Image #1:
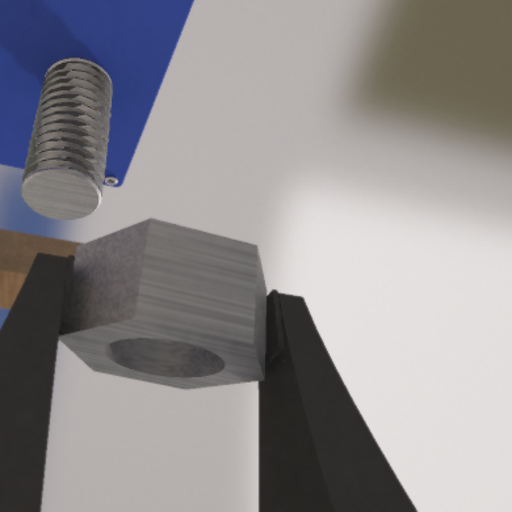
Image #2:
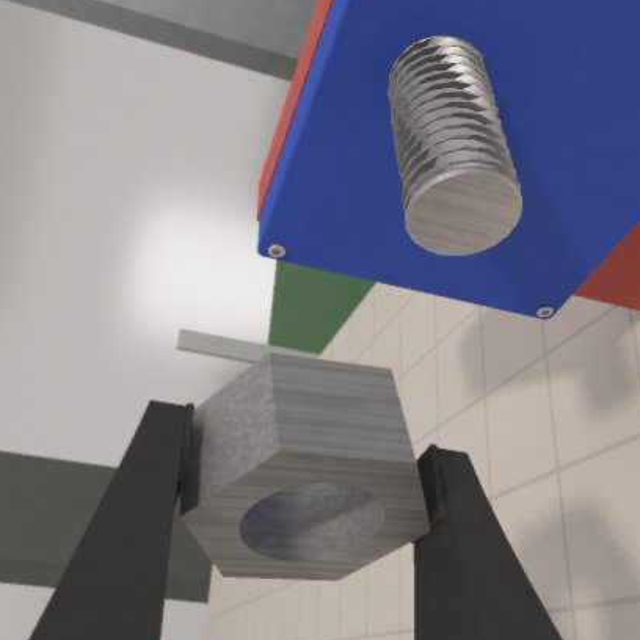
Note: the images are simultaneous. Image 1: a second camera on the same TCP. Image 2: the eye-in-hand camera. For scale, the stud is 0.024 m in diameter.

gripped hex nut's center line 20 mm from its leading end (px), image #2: (312, 522)
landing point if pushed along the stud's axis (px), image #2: (301, 286)

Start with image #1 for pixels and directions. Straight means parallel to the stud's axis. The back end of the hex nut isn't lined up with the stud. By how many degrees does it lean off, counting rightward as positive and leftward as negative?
-6°

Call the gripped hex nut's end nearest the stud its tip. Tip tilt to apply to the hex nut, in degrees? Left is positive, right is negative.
+6°
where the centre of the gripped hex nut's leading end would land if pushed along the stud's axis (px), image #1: (174, 149)
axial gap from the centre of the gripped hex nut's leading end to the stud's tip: 36.7 mm
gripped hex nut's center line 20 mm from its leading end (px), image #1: (164, 357)
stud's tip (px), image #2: (464, 217)

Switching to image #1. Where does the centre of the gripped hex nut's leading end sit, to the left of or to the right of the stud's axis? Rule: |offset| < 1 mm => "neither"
right

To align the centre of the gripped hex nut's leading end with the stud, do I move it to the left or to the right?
left

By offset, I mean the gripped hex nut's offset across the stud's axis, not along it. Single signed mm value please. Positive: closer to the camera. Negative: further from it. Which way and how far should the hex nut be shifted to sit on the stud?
-24.3

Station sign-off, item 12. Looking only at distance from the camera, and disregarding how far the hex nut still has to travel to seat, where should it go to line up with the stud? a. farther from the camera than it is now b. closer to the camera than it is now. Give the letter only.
a
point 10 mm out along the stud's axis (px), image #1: (57, 225)
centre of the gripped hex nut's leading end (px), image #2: (299, 428)

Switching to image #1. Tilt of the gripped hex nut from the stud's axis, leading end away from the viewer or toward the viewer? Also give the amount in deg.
toward, 7 degrees

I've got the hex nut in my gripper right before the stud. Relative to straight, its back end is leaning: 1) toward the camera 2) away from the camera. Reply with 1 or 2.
2
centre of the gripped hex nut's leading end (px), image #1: (175, 268)
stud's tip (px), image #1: (61, 197)

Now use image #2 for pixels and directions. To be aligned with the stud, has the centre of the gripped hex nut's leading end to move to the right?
yes

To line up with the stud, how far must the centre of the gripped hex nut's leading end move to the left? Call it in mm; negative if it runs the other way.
-35.2
